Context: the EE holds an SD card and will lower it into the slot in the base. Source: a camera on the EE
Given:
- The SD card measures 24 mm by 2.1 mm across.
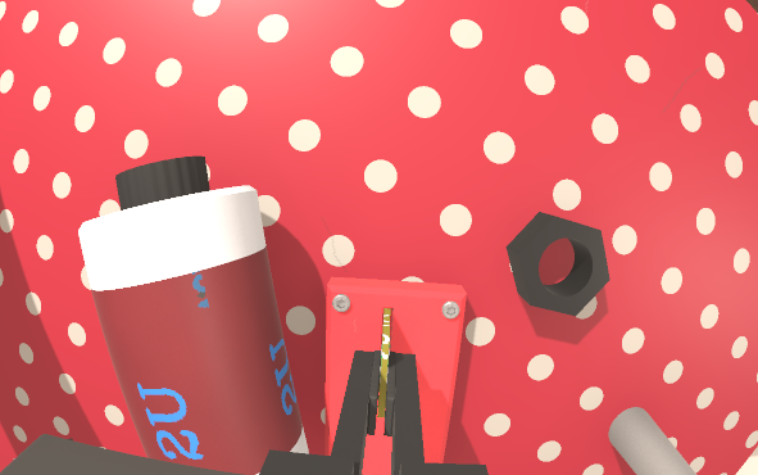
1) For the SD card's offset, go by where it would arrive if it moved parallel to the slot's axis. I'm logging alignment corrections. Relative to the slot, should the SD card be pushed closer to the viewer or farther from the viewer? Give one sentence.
It should be pushed farther from the viewer.
